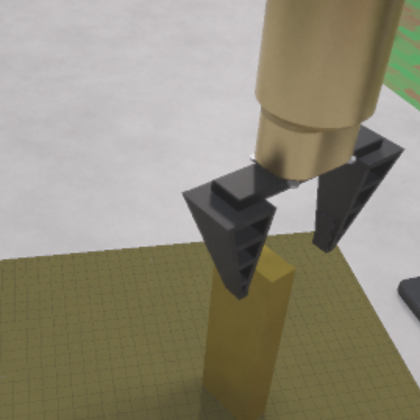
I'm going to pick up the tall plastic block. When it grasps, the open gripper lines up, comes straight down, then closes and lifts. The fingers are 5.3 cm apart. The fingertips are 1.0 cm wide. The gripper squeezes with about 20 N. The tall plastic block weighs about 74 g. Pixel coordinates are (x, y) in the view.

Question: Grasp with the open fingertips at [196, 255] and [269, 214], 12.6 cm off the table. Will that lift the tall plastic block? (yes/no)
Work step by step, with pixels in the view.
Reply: Way in: clear.
Between the pads: nothing. They close 0.5 cm short of it.
Answer: no
